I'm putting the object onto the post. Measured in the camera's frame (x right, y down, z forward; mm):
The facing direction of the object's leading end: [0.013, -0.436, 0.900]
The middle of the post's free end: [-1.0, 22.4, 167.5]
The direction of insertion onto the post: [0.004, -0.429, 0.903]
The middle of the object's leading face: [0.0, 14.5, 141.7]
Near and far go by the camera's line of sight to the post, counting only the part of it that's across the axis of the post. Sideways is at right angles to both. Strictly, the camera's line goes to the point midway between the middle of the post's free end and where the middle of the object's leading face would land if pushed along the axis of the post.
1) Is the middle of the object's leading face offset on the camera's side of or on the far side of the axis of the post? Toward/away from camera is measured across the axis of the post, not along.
Camera's side

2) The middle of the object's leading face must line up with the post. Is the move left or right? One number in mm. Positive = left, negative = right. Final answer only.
1

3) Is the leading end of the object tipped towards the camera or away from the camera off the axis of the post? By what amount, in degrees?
0°

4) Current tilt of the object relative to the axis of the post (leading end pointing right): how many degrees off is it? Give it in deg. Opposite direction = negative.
1
